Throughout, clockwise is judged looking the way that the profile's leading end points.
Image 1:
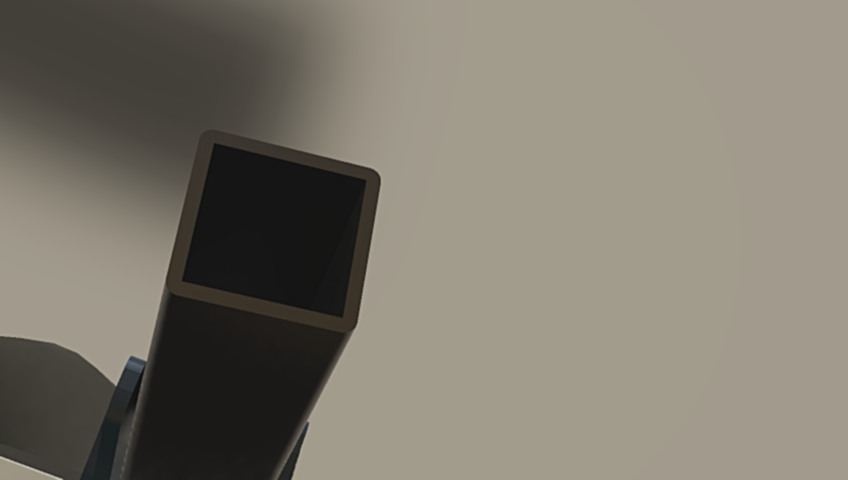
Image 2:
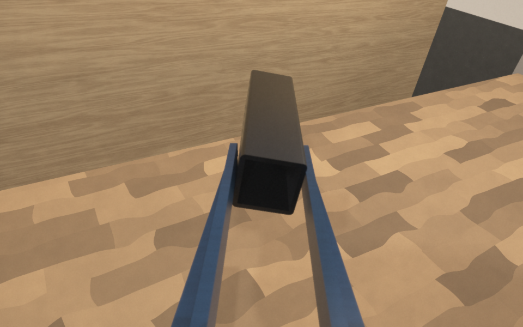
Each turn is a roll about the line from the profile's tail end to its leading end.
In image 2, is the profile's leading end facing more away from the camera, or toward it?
Away

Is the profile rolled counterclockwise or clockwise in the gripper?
Clockwise
